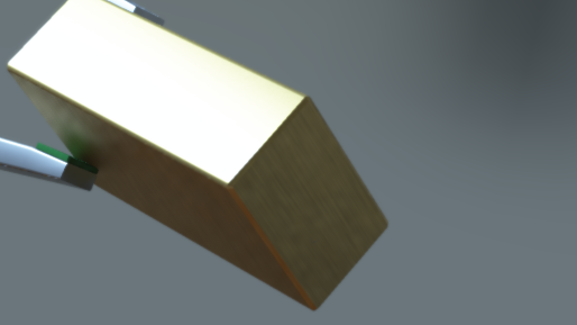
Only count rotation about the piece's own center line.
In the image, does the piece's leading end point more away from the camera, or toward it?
Toward

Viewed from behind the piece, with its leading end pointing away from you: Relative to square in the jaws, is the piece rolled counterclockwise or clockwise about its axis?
Counterclockwise

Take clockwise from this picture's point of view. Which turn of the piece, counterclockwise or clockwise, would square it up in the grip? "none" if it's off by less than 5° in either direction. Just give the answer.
Counterclockwise

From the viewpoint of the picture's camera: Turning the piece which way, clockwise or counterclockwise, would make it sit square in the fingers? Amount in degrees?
23° counterclockwise
